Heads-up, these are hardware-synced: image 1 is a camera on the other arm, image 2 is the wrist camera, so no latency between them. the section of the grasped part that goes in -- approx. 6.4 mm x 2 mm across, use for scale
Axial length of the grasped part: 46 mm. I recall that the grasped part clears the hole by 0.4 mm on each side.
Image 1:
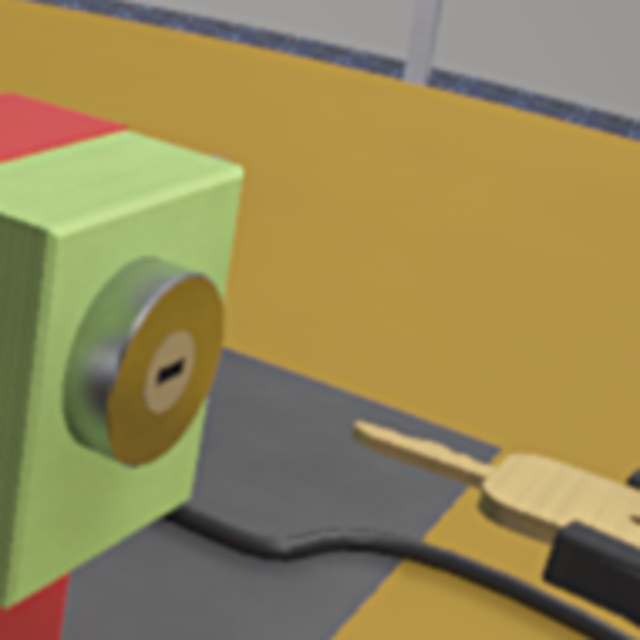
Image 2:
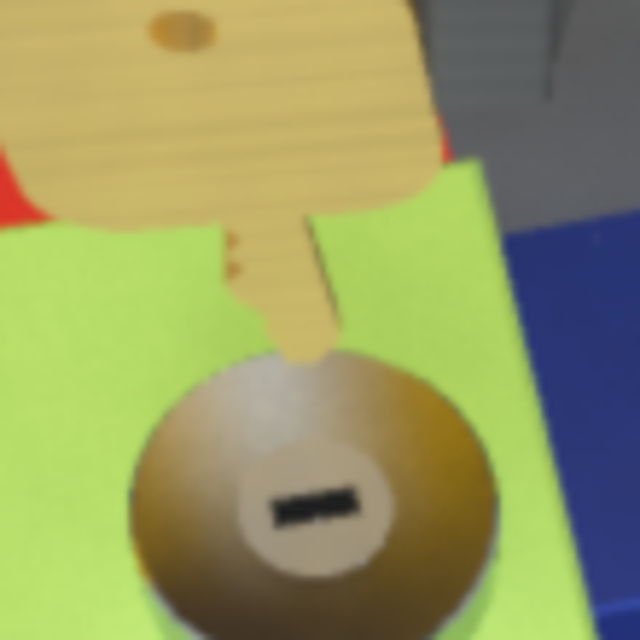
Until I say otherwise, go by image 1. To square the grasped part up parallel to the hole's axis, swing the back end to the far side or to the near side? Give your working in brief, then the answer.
If it were straight, the grasped part would be seen about 70° from end-on
It's seen about 76° from end-on
Its back end leans 76 - 70 = 6° to the far side, so its leading end points to the near side
Final answer: near side
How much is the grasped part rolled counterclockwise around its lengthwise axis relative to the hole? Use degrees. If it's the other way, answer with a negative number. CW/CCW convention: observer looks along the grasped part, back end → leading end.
-8
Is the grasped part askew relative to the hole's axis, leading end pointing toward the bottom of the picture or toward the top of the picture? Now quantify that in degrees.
down, 3°
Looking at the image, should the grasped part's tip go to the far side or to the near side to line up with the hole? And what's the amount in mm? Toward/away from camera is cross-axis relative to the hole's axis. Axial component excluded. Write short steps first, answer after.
Image 1: leading end at [354, 429], hole at [170, 371]
Image 2: leading end at [302, 351], hole at [315, 507]
Let g be the gap along the axis, d the offset away from image 1's camera, and s the offset downward in image 1
s ≈ -2.4 mm
In image 1 it looks 26.2 mm out along the axis: 0.89 g + 0.46 d = 26.2
In image 2 it looks 0.1 mm across the axis (right is positive): -0.94 d + 0.35 s = 0.1
Solving: g = 30.0 mm, d = -1.0 mm
Final answer: far side, 1.0 mm
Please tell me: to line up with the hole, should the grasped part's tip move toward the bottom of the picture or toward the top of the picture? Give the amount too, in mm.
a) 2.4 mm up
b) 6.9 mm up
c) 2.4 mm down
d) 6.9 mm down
c
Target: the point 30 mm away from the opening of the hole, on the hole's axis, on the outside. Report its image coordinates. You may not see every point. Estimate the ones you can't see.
[350, 447]
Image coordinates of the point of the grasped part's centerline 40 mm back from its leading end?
[631, 530]
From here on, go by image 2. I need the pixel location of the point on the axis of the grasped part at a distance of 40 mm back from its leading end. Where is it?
[186, 20]
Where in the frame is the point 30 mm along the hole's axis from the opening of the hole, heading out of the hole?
[297, 319]
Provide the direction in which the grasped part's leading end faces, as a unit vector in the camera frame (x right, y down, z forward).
[-0.01, 0.32, 0.95]
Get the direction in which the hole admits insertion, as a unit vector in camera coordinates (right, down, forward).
[-0.13, 0.34, 0.93]
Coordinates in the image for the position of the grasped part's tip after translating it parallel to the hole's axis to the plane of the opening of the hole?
[319, 535]
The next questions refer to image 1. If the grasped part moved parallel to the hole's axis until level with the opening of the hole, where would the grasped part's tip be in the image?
[173, 355]
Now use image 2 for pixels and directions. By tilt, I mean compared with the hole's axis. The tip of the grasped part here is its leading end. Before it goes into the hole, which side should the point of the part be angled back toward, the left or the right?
It should be angled back toward the left.
